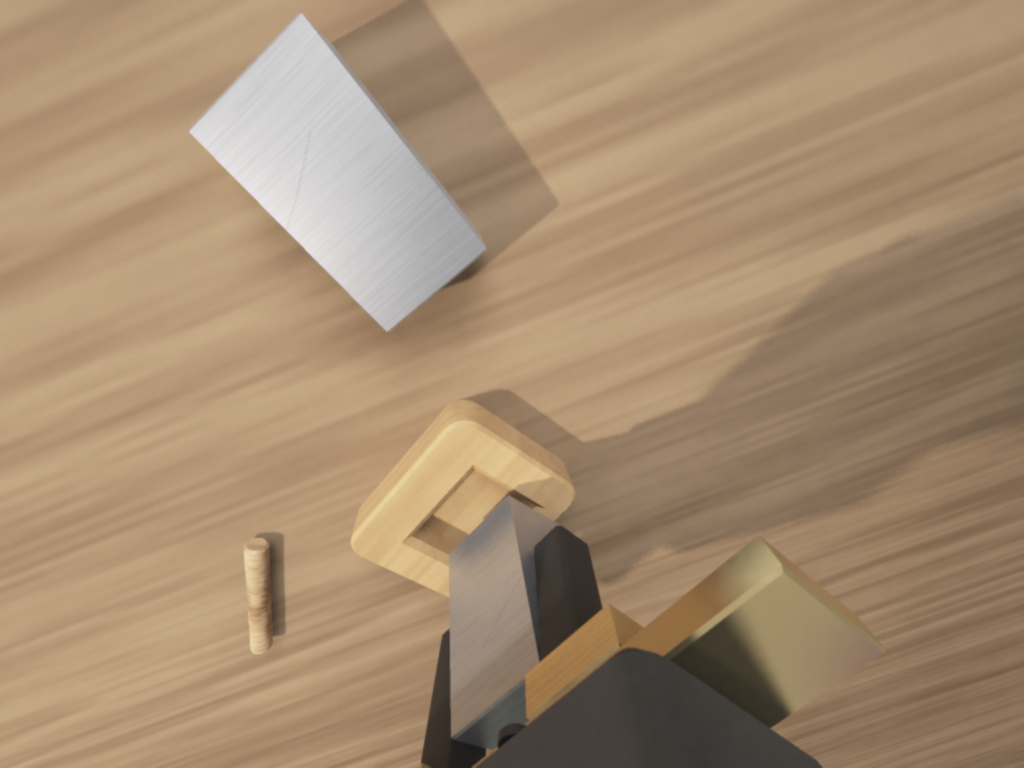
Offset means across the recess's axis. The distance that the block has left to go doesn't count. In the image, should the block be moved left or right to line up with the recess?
Left

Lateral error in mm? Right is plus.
8.2 mm

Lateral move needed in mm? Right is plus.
-8.2 mm

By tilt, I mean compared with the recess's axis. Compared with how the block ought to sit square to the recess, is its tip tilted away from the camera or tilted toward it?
Toward it

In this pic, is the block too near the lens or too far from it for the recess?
Too far

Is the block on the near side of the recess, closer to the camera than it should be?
No
